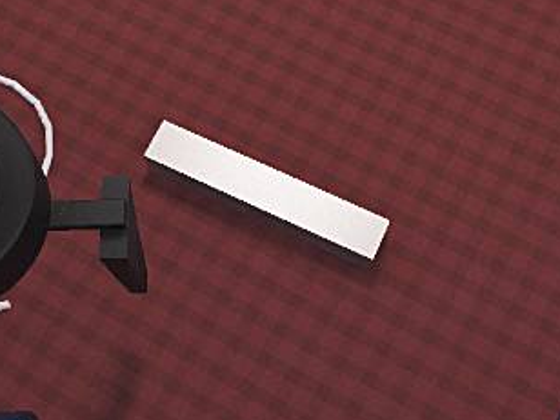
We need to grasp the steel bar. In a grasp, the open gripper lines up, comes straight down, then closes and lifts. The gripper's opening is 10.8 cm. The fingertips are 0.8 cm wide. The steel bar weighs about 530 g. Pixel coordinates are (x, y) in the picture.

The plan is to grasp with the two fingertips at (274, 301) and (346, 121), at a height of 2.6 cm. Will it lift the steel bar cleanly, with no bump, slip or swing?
No
